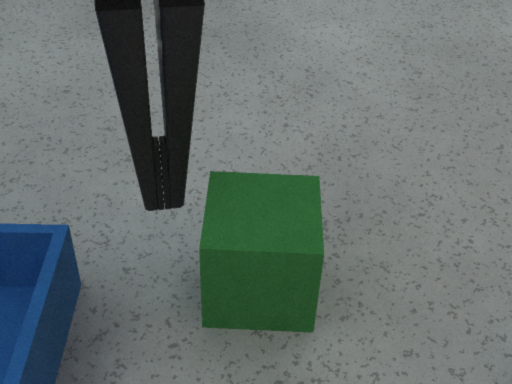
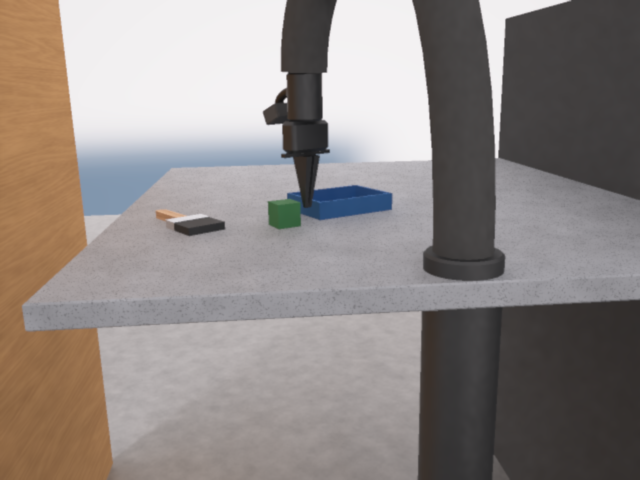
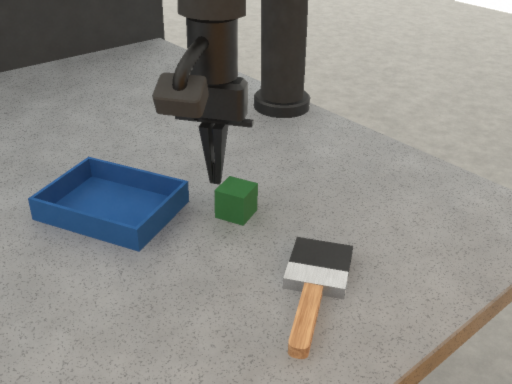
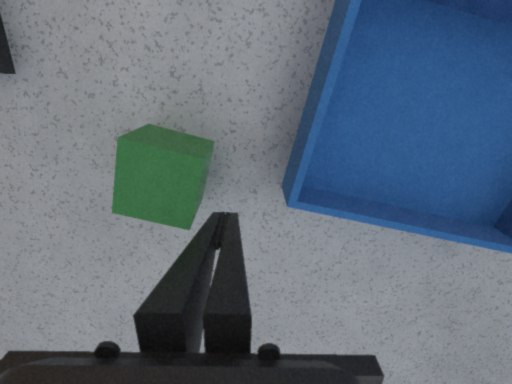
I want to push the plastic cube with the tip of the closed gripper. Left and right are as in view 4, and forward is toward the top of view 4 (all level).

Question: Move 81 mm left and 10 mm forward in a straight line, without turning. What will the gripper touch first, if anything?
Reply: The plastic cube
